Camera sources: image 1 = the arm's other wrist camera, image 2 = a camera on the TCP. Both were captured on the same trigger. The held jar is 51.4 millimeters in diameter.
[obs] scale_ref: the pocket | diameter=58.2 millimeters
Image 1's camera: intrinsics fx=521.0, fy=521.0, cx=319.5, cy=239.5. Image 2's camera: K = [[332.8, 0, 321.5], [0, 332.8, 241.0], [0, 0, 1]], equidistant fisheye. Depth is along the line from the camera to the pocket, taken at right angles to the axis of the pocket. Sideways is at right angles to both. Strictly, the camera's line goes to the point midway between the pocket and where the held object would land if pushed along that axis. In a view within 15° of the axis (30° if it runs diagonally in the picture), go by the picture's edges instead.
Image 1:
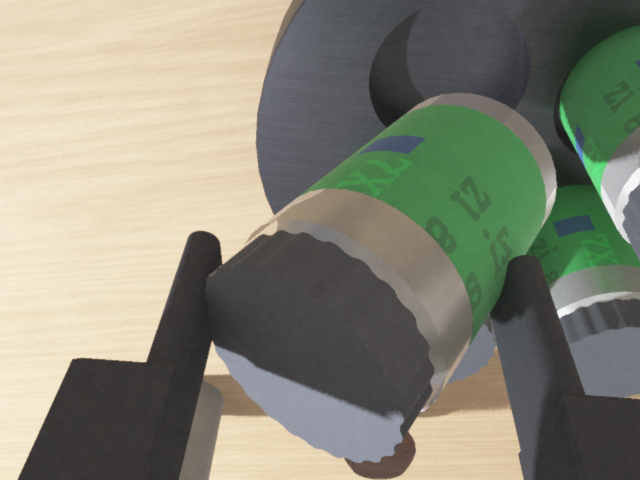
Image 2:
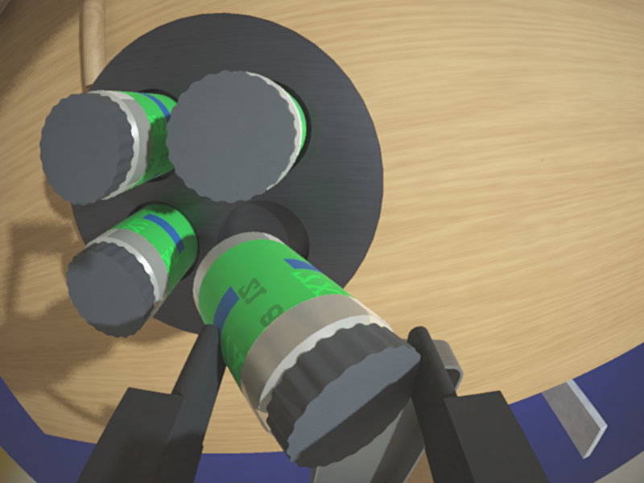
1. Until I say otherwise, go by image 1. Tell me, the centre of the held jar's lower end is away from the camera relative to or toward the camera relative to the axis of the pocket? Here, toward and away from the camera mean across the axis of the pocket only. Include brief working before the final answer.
Image 1: leading end at (467, 174), pocket at (448, 81)
Image 2: leading end at (245, 282), pocket at (262, 246)
Let g be the gap along the axis, d the offset away from image 1's camera, and s the offset to the right in image 1
s ≈ -1.2 mm
In image 1 it looks 27.7 mm out along the axis: 0.48 g + 0.87 d + 0.01 s = 27.7
In image 2 it looks 18.8 mm out along the axis: 0.4 g - 0.61 d + 0.68 s = 18.8
Solving: g = 53.0 mm, d = 2.6 mm
Answer: Away

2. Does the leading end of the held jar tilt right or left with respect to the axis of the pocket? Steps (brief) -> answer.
Leading end at (467, 174)
50 mm back along its center line: (384, 266)
If it were straight, that would be at (500, 306)
The difference has a component of 100.9 px left
At about 4.32 px/mm, that's 100.9 / 4.32 = 23.4 mm
Its rear end leans asin(23.4 / 50) = 28° that way, so its leading end points right
Answer: Right

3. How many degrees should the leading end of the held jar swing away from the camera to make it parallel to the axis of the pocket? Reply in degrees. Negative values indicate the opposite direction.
-17
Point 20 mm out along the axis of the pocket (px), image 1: (455, 110)
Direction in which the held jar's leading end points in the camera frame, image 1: [0.58, -0.52, 0.63]
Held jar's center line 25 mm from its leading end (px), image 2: (267, 309)
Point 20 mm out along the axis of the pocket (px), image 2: (257, 259)
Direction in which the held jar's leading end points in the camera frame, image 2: [-0.55, -0.35, 0.76]
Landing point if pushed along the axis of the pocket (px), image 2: (262, 241)
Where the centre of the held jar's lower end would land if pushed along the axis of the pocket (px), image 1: (446, 88)

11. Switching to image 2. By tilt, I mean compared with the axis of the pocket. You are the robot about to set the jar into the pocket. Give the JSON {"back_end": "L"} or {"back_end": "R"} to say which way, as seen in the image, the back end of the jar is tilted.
{"back_end": "R"}
